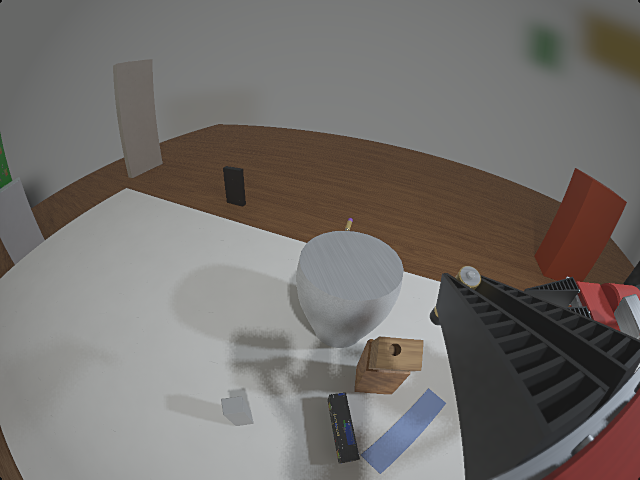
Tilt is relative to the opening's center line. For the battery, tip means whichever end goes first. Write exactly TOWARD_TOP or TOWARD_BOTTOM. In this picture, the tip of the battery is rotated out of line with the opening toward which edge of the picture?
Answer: TOWARD_BOTTOM
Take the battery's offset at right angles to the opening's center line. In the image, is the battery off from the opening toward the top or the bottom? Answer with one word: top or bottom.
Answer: top
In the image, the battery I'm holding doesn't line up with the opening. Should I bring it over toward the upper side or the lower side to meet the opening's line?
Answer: lower
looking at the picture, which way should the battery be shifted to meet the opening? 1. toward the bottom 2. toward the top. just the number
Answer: 1
